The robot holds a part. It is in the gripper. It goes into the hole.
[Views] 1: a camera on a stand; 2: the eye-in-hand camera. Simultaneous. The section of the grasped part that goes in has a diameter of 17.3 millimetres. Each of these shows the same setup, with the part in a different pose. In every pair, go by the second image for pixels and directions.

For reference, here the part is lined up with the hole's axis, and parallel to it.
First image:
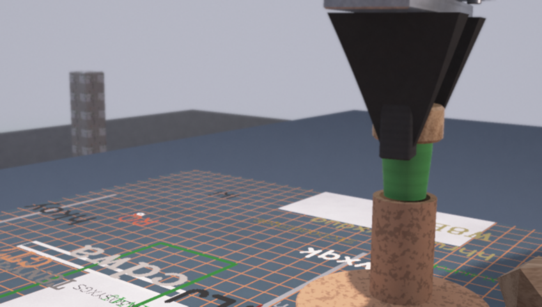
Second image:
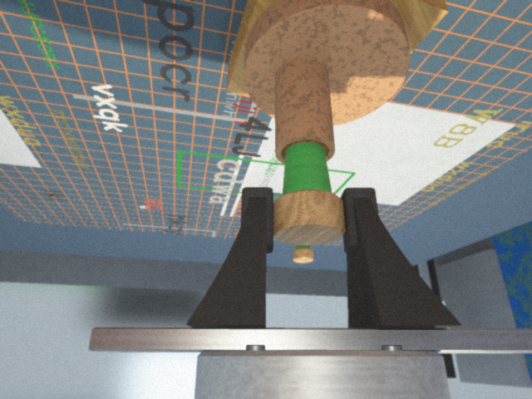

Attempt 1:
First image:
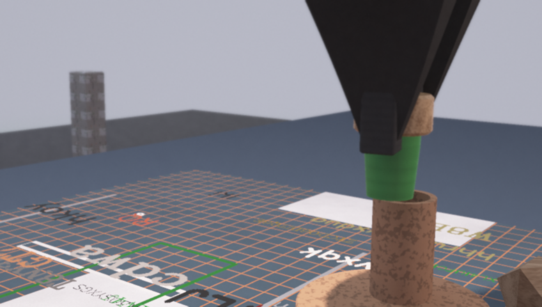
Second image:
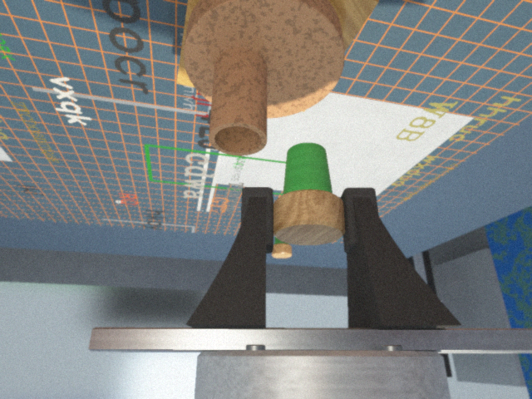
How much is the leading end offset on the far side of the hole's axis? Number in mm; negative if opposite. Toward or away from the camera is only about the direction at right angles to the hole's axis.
0
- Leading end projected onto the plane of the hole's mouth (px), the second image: (305, 139)
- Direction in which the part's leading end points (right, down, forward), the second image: [0.02, -0.91, 0.41]

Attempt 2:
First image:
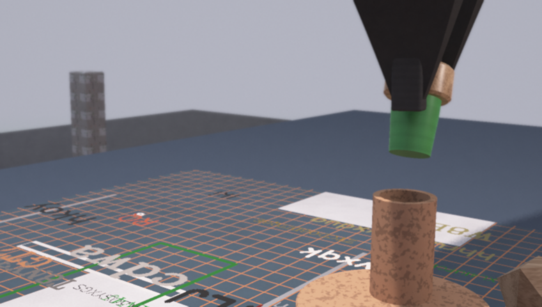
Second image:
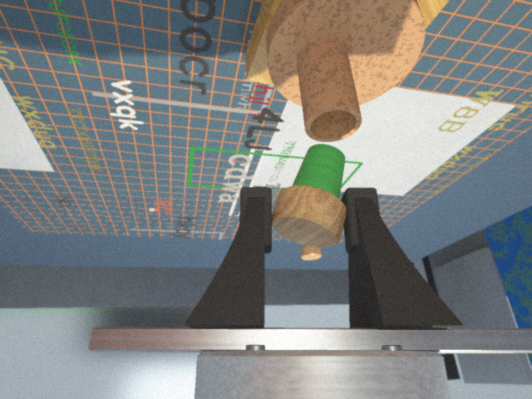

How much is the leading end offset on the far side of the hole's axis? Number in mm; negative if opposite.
-1
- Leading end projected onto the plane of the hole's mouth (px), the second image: (321, 125)
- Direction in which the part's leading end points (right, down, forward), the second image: [0.30, -0.85, 0.43]

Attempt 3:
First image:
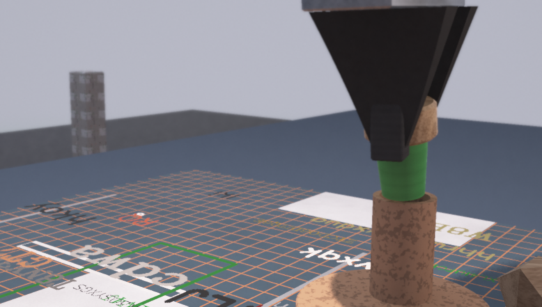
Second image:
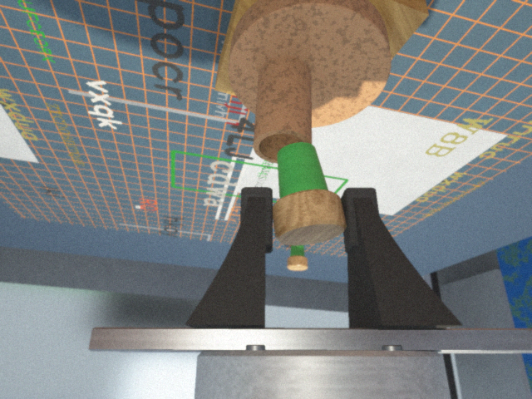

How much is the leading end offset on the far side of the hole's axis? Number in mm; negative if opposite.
0
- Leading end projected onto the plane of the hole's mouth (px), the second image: (296, 147)
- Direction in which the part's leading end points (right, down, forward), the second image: [-0.12, -0.91, 0.39]

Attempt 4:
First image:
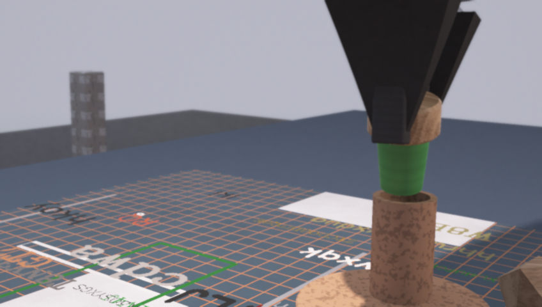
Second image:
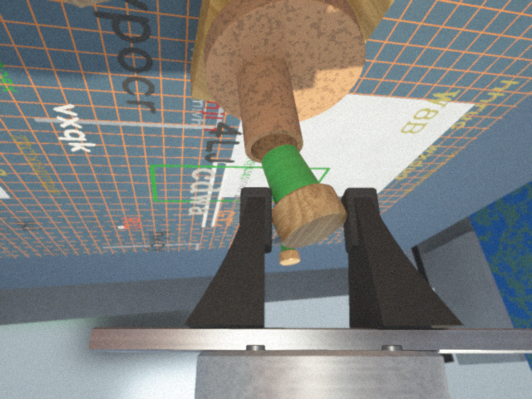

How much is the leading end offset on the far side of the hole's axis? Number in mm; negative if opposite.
1
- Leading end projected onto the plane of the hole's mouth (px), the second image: (278, 149)
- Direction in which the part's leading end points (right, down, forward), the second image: [-0.36, -0.82, 0.44]
